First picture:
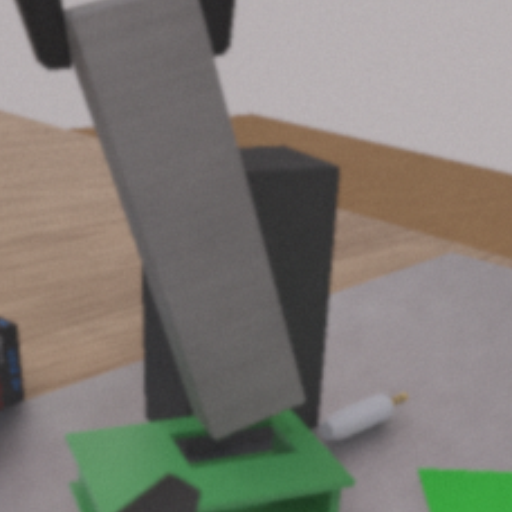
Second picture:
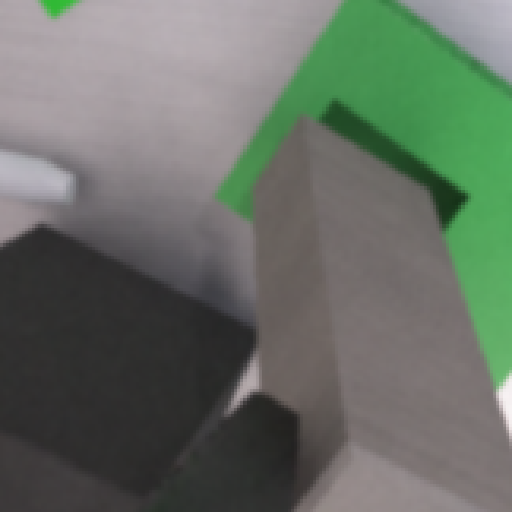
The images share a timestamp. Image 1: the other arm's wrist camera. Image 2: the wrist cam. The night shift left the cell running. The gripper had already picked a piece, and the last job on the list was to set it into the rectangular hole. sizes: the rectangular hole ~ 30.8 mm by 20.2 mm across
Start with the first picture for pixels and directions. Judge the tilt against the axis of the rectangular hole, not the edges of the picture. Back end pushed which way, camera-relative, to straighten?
Away from the camera.

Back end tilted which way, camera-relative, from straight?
Toward the camera.

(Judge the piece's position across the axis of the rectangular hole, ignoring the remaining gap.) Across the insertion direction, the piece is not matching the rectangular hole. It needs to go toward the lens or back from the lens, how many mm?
Toward the lens, 3 mm.

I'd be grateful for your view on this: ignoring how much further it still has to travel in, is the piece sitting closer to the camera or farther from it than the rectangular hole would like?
farther

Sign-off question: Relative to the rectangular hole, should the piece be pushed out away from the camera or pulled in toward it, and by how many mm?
In toward the camera, 3 mm

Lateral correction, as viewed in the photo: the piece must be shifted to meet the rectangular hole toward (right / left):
Left

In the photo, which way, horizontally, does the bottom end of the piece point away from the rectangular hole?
Right
